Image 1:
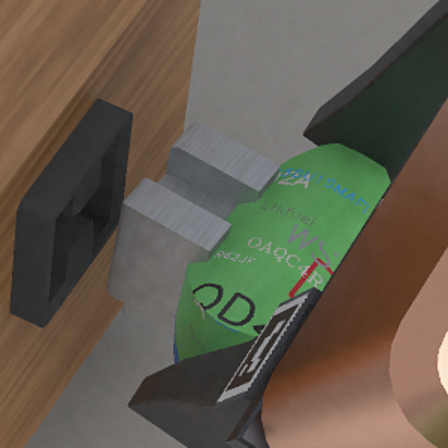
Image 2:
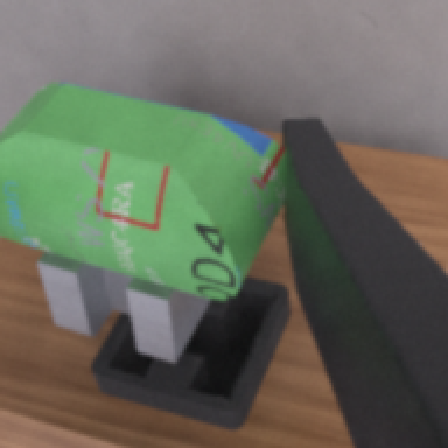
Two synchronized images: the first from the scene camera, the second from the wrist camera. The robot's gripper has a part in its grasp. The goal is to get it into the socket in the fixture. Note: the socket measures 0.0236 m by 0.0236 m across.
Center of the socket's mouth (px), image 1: (87, 221)
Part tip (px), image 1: (148, 205)
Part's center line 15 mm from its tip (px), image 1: (224, 247)
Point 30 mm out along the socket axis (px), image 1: (247, 291)
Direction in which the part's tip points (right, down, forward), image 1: [-0.83, -0.48, 0.28]
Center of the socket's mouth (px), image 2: (191, 328)
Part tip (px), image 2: (144, 298)
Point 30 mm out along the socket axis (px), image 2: (162, 213)
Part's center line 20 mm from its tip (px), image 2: (131, 218)
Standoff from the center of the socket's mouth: 7.7 mm
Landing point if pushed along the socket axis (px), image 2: (152, 324)
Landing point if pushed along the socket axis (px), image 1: (108, 188)
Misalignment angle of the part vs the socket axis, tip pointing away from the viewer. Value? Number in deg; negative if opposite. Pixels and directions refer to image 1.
0
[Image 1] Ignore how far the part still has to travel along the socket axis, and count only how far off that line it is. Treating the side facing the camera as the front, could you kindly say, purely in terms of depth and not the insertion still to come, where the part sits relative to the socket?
Behind it
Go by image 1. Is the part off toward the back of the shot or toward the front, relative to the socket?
Toward the back
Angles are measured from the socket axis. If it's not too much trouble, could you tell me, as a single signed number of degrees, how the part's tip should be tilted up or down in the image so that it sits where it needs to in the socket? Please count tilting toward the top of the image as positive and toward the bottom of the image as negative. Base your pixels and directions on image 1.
-5°
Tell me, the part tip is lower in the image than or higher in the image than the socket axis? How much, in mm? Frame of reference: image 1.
6.5 mm higher
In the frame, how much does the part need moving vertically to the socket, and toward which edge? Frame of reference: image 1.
6.5 mm, toward the bottom edge
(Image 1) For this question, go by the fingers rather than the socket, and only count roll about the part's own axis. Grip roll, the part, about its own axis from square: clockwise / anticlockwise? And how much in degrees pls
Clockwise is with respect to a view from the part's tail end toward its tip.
23° clockwise
